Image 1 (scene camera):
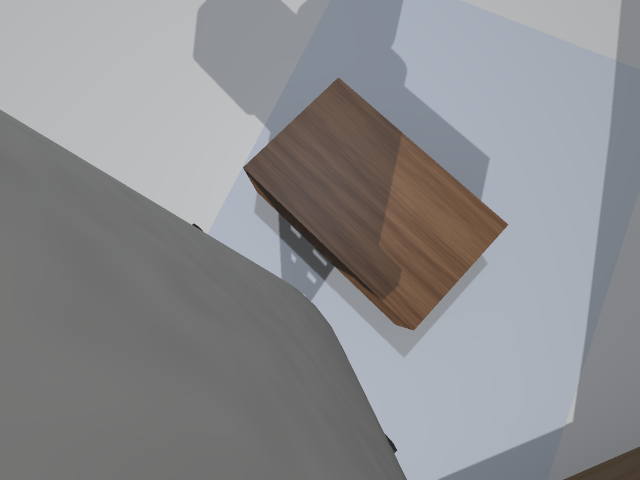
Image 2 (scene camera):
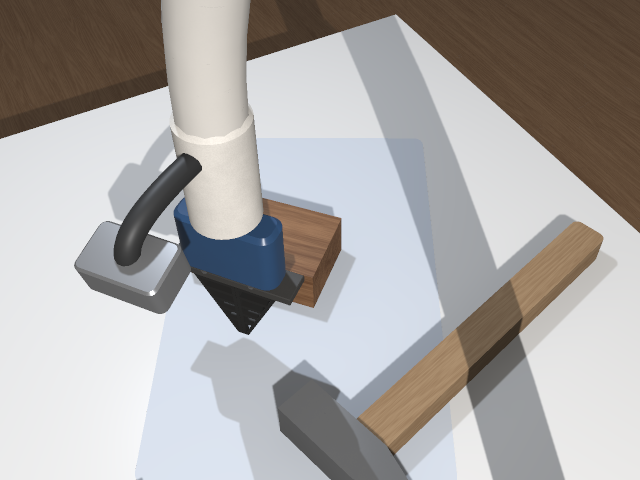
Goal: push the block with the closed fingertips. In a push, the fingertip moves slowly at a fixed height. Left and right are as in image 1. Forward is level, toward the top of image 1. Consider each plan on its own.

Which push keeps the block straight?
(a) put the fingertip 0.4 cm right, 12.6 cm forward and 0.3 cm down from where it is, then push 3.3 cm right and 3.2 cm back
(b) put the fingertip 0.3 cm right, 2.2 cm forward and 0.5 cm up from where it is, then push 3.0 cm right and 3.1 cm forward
(b)

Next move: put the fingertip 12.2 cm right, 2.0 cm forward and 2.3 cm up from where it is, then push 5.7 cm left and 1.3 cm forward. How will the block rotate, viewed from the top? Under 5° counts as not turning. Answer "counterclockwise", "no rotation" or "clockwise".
clockwise

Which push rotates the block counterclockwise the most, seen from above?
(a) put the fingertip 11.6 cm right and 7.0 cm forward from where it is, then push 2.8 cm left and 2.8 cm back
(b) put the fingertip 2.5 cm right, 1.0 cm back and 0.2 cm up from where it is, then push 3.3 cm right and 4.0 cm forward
(b)
